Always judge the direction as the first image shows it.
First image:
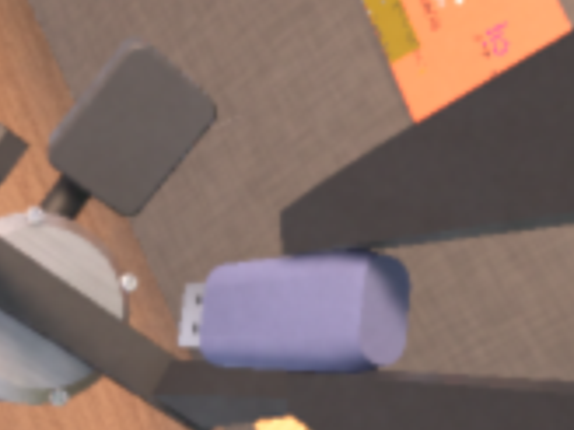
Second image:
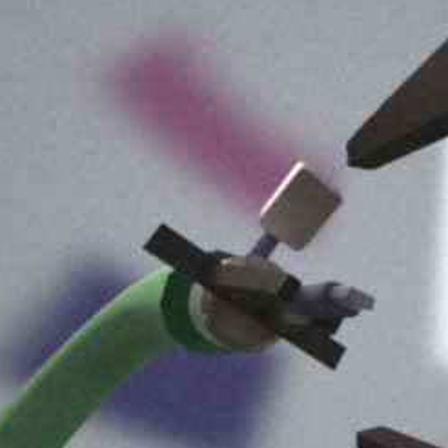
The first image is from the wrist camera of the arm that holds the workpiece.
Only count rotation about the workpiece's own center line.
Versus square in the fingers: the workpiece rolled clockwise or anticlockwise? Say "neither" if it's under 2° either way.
Clockwise
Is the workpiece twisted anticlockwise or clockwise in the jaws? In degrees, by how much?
Clockwise, 10°
